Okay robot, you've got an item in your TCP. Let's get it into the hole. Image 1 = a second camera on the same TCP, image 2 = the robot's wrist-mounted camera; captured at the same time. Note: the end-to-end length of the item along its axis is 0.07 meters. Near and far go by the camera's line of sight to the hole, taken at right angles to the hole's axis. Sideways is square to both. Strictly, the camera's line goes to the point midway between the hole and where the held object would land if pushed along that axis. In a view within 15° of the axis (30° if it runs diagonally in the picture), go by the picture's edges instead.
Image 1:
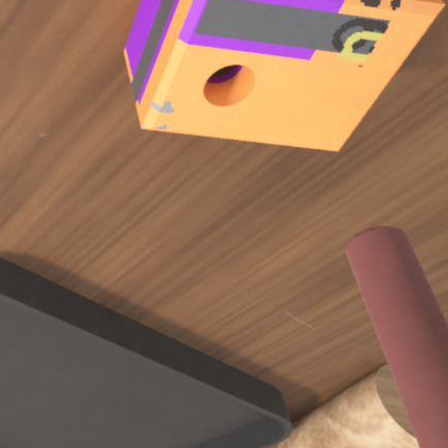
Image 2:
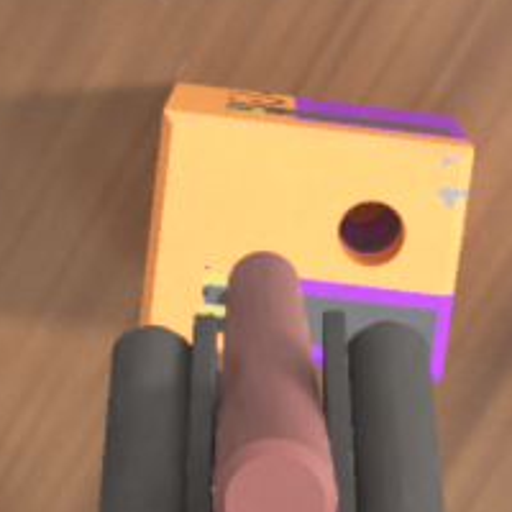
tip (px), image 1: (373, 239)
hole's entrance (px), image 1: (229, 86)
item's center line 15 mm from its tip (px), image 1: (412, 331)
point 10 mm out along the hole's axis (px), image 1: (243, 122)
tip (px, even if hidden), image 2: (263, 285)
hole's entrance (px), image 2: (371, 233)
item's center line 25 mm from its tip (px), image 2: (266, 339)
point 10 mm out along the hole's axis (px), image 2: (376, 252)
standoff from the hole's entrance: 3.36 cm
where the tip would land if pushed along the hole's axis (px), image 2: (266, 217)
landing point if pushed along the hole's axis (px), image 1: (301, 97)
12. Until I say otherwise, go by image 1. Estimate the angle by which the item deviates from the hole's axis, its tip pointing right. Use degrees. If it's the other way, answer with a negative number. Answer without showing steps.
3
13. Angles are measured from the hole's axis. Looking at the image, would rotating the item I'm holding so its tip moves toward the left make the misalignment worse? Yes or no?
No
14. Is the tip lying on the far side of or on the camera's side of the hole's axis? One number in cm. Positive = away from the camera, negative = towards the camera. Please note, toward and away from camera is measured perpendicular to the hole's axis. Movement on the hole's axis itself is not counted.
0.98
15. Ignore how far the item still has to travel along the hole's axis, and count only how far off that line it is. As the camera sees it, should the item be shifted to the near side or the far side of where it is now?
the near side
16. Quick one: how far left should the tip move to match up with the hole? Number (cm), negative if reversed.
0.98
